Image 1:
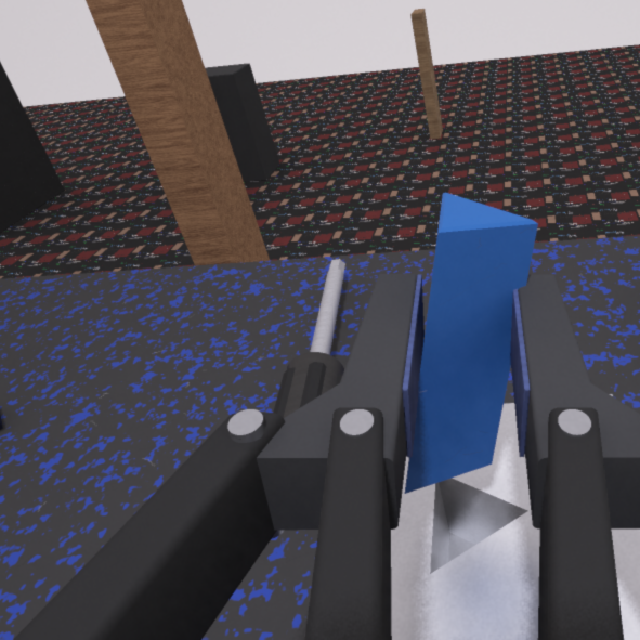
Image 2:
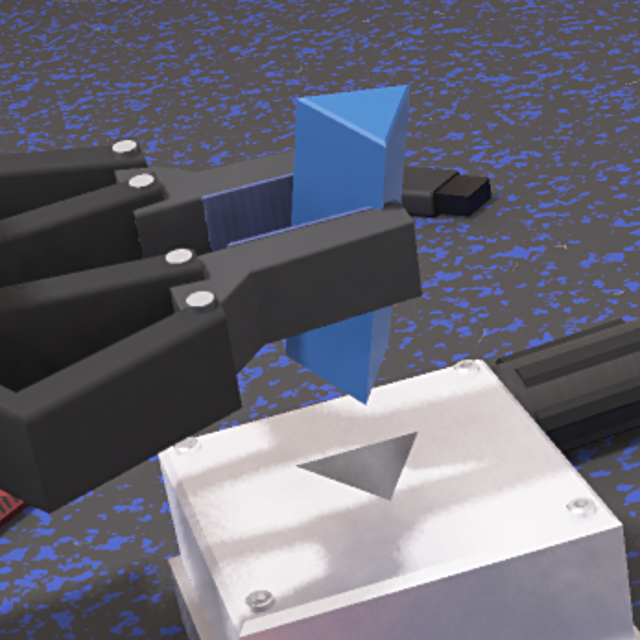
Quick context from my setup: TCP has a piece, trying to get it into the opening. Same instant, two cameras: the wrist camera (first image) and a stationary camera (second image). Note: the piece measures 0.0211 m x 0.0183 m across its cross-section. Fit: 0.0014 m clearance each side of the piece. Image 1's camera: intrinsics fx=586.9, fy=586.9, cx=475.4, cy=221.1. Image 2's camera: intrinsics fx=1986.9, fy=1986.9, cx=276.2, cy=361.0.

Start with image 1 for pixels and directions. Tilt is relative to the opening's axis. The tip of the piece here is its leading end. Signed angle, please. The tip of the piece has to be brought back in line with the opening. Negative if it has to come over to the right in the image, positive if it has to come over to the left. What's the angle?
-16°
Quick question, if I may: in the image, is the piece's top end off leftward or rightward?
It is off 16° rightward.
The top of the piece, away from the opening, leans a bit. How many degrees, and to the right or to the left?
16° to the right
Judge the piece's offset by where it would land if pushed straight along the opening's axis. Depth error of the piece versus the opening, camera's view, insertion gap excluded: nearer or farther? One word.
farther
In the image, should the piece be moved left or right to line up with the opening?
Right
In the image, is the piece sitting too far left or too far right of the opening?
Left
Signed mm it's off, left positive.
4 mm
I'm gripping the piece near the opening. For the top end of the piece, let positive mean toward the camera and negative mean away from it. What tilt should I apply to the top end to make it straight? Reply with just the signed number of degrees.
5
